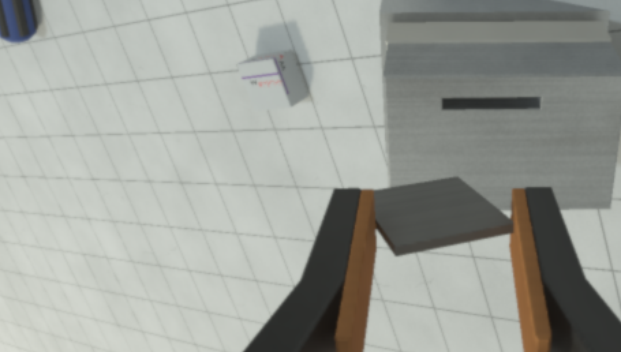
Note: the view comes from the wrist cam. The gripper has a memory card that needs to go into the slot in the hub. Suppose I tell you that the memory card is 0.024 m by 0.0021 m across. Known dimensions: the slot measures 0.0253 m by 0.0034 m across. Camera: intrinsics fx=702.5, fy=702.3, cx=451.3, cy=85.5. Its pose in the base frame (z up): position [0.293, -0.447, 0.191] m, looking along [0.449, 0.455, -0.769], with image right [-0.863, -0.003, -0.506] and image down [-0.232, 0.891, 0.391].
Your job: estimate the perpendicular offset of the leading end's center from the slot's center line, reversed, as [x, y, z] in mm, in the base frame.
[-17.6, -8.4, -11.0]
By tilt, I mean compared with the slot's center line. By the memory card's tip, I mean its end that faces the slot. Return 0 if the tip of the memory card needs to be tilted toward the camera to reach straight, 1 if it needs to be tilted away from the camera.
0
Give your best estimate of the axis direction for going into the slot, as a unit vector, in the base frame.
[0.53, 0.00, -0.85]
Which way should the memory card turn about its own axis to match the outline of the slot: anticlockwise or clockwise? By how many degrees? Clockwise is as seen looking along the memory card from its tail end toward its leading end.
0 degrees
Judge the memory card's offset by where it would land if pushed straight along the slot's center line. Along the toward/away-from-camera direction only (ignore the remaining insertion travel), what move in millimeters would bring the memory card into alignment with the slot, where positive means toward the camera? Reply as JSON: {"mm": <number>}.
{"mm": 7.4}
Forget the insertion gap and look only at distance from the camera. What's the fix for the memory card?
Move it toward the camera.
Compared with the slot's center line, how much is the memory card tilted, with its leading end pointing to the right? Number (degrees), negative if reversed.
-19
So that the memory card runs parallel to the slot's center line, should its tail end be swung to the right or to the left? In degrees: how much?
Left, 19 degrees
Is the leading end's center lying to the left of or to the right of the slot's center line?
Left
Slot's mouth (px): (491, 103)
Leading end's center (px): (408, 188)
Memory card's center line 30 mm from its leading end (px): (453, 235)
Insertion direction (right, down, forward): [-0.03, -0.45, 0.89]
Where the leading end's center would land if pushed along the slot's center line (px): (411, 133)
